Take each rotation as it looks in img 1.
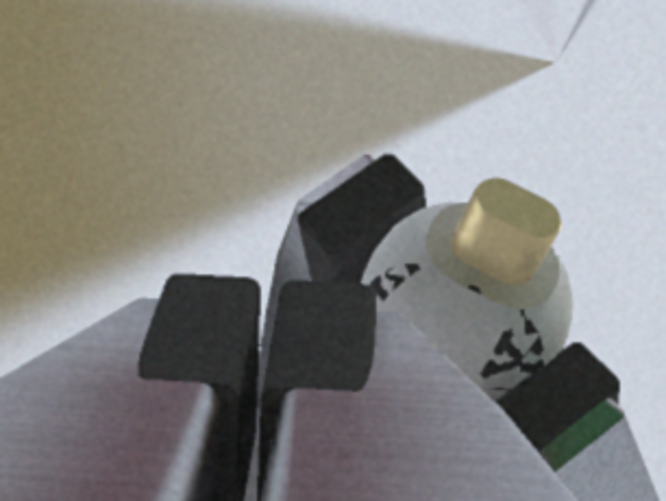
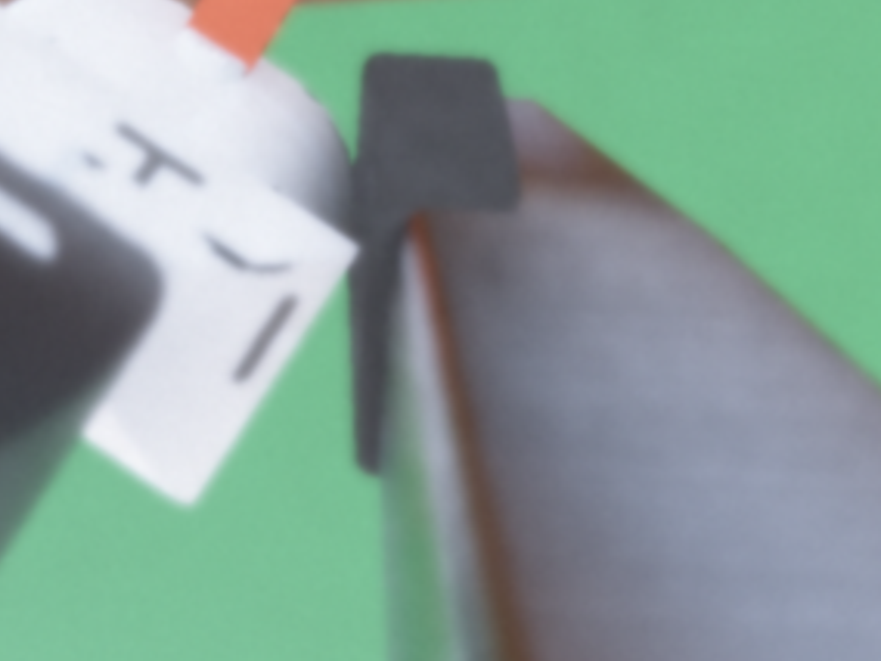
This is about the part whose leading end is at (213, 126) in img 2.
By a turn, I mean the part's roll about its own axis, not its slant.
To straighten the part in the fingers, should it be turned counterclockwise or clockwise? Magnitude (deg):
clockwise, 29 degrees
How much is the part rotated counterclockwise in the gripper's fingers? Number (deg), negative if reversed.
29
